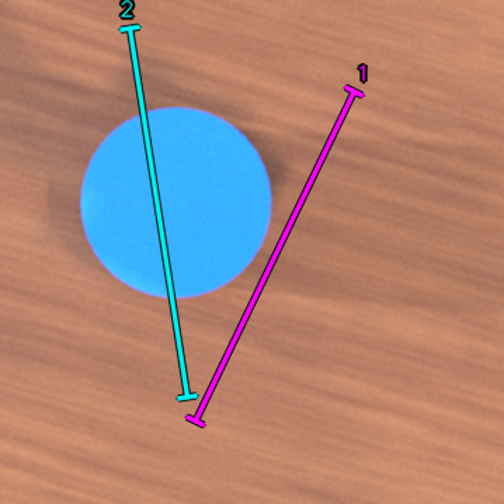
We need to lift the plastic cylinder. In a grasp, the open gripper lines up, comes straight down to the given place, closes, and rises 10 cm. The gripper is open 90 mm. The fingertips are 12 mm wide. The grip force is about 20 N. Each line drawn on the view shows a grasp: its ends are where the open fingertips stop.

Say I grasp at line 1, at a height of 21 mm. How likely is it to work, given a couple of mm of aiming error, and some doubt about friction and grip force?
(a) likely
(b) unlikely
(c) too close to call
b
